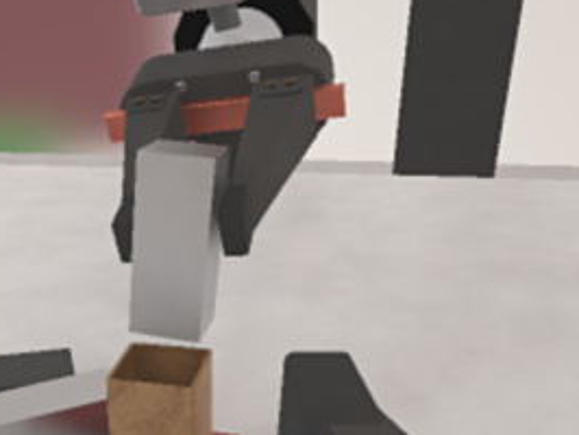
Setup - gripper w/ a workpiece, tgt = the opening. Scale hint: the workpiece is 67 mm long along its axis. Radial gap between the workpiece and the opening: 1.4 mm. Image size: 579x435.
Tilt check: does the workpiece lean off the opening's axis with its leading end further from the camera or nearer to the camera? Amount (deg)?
Nearer, 2°
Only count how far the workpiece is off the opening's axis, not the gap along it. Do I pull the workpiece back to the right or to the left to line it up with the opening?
left
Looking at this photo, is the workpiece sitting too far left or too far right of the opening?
It's sitting too far right.
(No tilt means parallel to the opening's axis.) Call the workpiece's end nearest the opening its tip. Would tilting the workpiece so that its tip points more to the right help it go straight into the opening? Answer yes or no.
yes
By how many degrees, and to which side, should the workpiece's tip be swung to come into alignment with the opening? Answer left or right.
5 degrees, right
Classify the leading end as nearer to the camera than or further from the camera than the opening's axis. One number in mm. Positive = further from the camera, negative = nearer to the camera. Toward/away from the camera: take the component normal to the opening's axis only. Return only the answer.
19.2
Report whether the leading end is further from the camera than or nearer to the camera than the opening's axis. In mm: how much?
Further, 19.2 mm
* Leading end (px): (172, 325)
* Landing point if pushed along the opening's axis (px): (173, 341)
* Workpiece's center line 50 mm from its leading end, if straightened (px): (169, 197)
